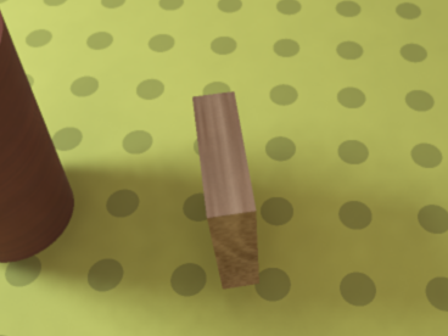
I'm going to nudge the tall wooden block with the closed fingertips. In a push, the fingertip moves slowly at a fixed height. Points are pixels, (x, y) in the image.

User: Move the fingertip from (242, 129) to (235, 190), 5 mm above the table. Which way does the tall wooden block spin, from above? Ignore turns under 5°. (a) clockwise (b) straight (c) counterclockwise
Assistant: b
